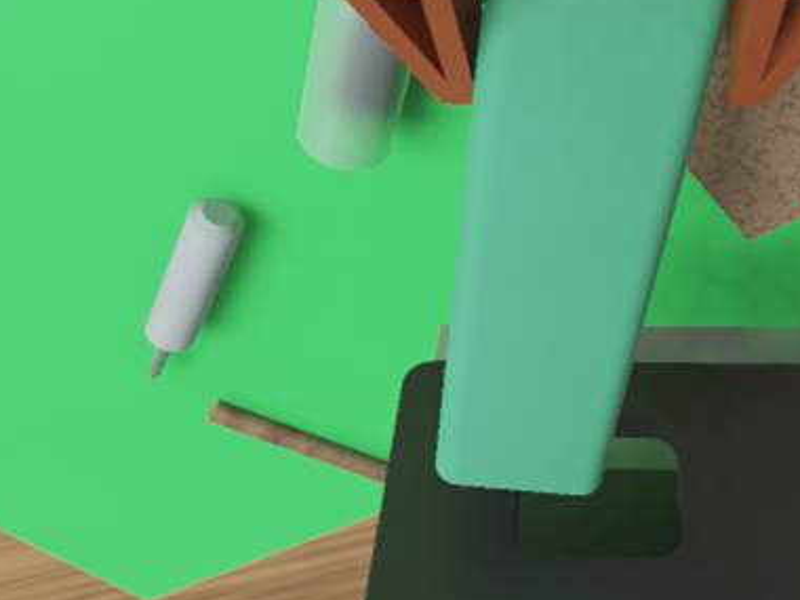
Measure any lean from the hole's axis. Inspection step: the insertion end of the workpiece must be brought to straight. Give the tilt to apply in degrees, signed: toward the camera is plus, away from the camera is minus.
-3°
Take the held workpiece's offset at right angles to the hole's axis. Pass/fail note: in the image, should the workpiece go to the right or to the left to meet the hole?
To the right
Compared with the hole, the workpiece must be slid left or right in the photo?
Right
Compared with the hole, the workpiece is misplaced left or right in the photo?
Left
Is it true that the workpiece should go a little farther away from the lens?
No
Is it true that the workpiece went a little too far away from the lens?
Yes
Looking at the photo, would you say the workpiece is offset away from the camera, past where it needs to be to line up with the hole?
Yes
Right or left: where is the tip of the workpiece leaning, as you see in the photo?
left
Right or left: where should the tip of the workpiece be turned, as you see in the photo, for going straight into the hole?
right
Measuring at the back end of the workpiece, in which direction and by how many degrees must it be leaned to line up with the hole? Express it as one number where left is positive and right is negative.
+9°
